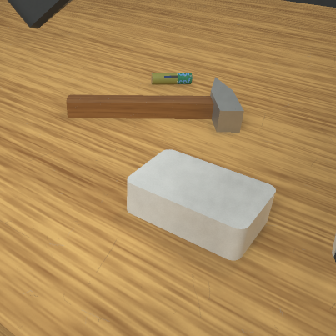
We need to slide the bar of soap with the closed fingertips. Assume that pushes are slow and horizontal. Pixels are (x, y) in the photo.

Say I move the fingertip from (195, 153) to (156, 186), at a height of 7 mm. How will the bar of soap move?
It slides, and turns counterclockwise by about 25° (seen from above).
